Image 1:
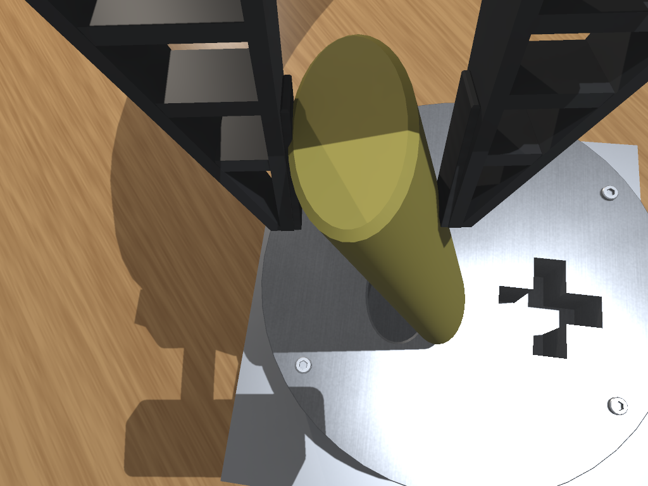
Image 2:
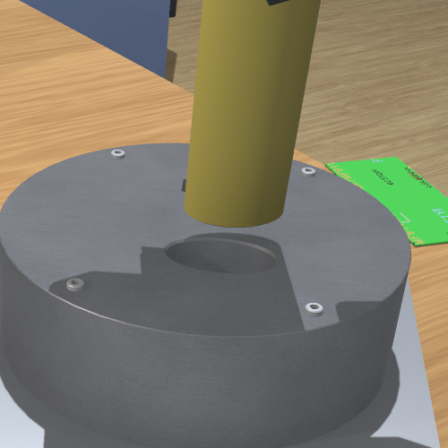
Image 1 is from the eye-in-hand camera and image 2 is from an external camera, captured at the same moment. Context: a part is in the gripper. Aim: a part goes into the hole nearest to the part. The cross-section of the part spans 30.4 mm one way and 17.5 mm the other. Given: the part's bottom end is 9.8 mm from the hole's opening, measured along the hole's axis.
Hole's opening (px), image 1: (399, 290)
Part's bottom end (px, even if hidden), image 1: (435, 293)
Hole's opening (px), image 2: (221, 255)
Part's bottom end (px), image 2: (233, 211)
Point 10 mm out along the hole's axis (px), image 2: (224, 225)
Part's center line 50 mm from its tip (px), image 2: (252, 69)
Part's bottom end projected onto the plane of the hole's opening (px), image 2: (230, 240)
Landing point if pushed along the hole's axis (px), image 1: (431, 300)
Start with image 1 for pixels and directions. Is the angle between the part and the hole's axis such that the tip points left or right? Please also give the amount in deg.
Right, 13 degrees
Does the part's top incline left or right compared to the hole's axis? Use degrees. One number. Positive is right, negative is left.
-13
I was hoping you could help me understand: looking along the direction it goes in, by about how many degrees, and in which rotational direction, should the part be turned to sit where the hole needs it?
8° clockwise
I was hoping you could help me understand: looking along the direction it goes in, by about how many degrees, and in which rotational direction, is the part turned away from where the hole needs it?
8° counterclockwise
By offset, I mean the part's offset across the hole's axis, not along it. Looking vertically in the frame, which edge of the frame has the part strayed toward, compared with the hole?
The bottom edge
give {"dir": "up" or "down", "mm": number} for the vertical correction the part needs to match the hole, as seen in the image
{"dir": "up", "mm": 3.6}
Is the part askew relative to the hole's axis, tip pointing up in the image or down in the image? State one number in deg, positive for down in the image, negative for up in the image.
1
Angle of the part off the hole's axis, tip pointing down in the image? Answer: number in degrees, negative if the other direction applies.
1
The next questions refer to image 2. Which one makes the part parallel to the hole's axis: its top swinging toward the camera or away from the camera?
Away
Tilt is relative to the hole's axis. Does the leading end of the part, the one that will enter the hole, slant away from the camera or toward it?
away
